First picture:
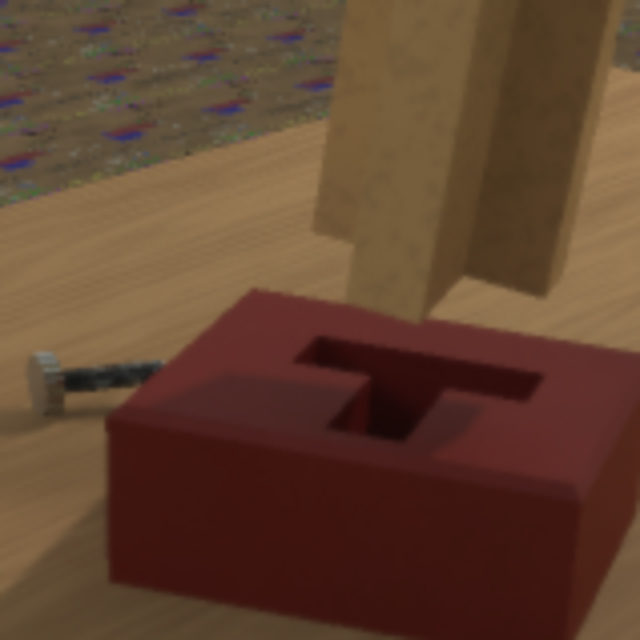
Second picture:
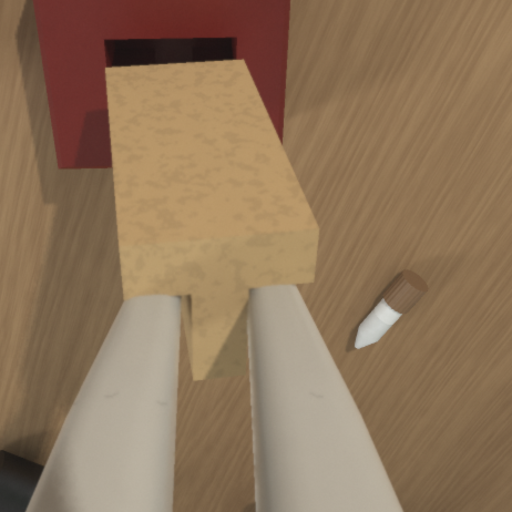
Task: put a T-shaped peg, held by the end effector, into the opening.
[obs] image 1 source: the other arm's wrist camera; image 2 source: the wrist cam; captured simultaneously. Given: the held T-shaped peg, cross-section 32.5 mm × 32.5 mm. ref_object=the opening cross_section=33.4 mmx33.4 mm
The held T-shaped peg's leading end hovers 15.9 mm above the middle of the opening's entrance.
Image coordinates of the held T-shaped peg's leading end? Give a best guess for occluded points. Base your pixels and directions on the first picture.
(417,276)
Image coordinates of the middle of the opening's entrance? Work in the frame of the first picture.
(399,393)
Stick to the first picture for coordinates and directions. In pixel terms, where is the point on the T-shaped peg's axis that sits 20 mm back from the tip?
(446,121)
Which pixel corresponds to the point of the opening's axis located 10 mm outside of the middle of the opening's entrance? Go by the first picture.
(404,320)
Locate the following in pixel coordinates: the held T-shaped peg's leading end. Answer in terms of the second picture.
(177,125)
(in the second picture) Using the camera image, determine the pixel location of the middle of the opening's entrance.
(173,99)
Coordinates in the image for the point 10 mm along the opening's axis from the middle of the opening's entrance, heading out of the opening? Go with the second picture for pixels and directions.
(172,116)
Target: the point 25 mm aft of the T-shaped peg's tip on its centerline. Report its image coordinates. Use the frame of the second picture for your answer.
(189,178)
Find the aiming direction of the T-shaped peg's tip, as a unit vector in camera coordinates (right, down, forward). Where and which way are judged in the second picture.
[-0.15, -0.59, 0.79]
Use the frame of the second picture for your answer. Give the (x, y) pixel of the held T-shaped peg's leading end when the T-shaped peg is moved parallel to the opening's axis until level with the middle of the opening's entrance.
(177,97)
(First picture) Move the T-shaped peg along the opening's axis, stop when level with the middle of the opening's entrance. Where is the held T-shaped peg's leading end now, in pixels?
(409,393)
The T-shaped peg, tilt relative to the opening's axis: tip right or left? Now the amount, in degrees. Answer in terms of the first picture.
6 deg left
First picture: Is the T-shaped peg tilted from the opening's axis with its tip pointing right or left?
left
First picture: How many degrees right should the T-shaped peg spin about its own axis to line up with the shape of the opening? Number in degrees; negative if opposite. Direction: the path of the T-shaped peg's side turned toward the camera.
0
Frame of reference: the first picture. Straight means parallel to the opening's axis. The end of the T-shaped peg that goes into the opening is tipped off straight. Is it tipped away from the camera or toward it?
away
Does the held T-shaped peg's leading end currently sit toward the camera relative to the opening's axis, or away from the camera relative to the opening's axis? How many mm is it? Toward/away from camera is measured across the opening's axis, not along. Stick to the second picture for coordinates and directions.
1 mm toward
